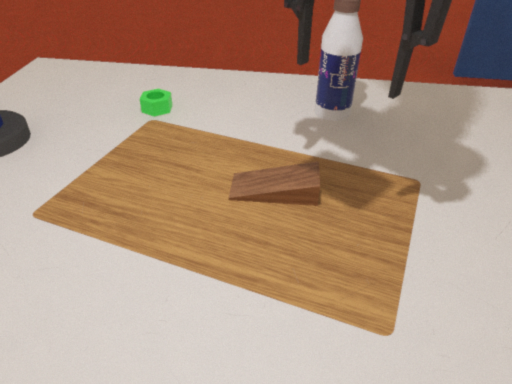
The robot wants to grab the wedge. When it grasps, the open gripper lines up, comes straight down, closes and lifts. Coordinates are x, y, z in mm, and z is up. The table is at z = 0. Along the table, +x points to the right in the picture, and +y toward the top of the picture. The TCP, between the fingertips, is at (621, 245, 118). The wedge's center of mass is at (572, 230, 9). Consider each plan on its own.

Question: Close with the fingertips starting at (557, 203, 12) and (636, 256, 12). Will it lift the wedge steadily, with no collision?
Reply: No

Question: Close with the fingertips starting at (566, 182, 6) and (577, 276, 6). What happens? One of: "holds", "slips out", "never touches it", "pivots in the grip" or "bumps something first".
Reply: holds

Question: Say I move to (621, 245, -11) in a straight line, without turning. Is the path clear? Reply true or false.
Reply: false

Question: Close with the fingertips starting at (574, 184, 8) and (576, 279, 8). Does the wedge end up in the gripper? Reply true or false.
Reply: true

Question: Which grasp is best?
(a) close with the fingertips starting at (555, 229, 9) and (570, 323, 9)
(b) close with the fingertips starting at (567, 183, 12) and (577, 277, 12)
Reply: (b)

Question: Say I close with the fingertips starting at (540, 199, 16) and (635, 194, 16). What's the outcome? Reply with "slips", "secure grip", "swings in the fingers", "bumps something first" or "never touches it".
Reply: never touches it
